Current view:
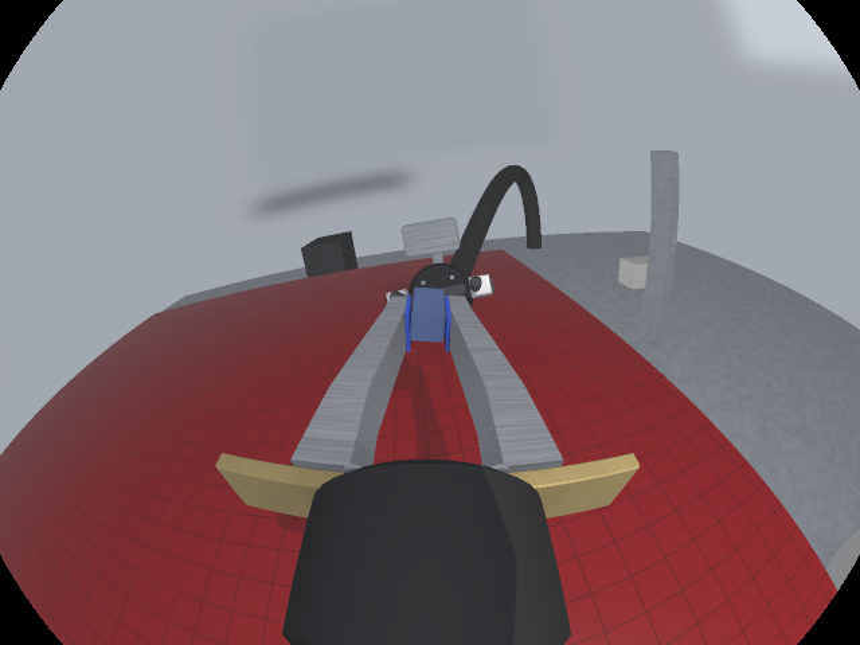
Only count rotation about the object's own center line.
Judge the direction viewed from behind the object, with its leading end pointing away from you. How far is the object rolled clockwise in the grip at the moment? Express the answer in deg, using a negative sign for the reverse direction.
5
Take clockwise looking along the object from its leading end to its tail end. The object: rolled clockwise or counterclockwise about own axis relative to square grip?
counterclockwise
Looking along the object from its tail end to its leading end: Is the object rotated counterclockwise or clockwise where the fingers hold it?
clockwise
